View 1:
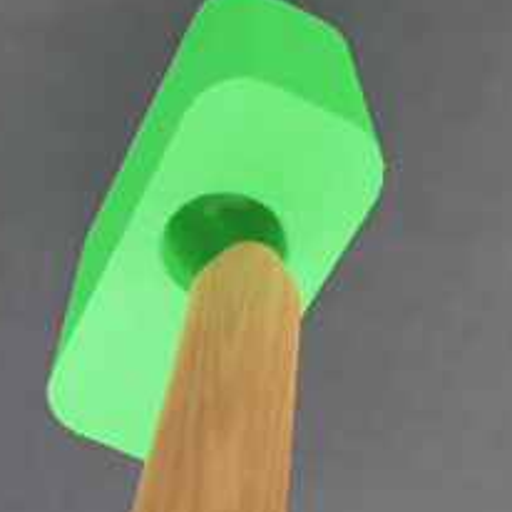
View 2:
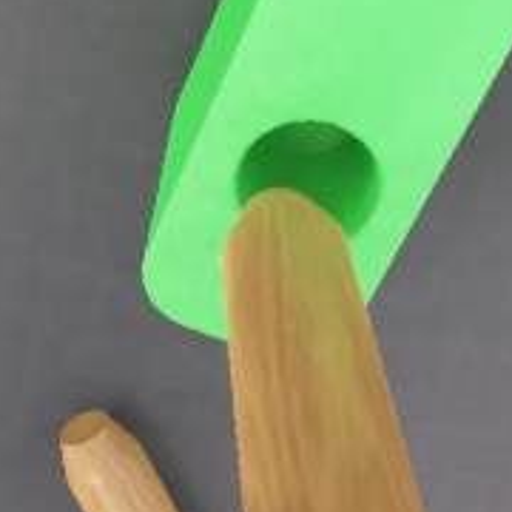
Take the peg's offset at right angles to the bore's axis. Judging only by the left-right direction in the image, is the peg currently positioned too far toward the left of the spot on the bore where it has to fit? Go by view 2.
Yes
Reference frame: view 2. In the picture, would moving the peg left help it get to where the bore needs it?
No
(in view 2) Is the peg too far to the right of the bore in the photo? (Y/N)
N
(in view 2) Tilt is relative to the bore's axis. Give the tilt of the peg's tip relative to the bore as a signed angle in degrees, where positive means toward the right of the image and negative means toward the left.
-5°
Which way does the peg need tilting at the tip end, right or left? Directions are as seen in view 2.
Right
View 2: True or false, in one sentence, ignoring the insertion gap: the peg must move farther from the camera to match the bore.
False, it must not move farther from the camera.
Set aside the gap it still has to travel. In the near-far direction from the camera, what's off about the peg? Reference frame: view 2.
It's too far from the camera.
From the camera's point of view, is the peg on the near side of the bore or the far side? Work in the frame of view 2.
The far side.
